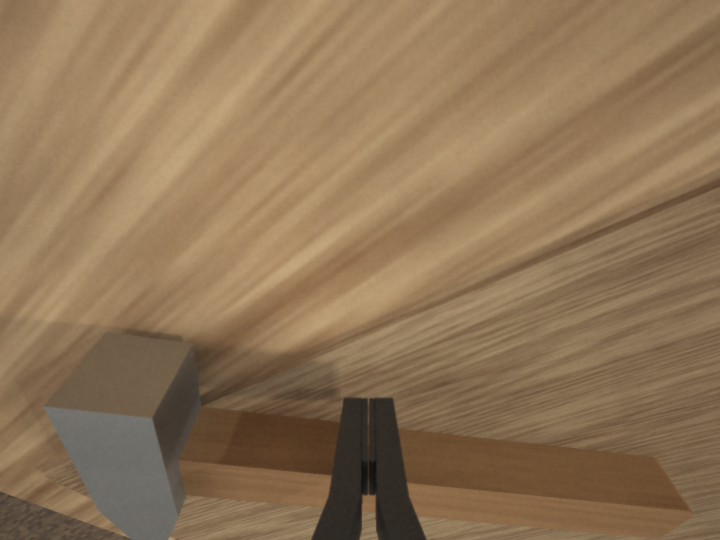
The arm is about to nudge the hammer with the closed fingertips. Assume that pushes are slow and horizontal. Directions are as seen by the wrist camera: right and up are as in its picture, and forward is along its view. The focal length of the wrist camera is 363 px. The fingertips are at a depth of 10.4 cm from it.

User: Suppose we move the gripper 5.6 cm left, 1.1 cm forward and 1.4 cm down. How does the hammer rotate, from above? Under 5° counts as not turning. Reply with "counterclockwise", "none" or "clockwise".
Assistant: clockwise
